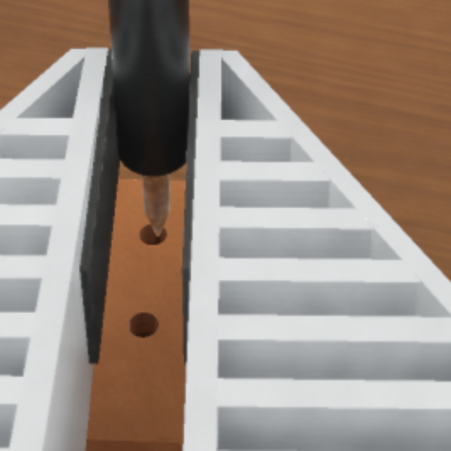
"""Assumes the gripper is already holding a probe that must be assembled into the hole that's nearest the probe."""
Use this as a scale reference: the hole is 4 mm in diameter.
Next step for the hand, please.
Move the probe 2 mm to the left. Then slide it straight in.
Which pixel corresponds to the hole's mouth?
(143, 324)
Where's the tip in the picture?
(158, 235)
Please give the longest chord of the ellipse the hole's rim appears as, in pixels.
30 px
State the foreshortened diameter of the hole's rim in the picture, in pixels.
25 px
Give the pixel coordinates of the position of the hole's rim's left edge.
(128, 325)
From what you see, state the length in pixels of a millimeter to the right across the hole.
7.6
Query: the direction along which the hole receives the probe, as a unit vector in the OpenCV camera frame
[0.00, 0.79, 0.61]
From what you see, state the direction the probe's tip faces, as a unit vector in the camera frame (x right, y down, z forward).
[0.00, 0.79, 0.61]
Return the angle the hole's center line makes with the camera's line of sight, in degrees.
37°
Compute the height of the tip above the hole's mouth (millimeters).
17 mm
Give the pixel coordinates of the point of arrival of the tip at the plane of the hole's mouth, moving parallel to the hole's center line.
(161, 321)
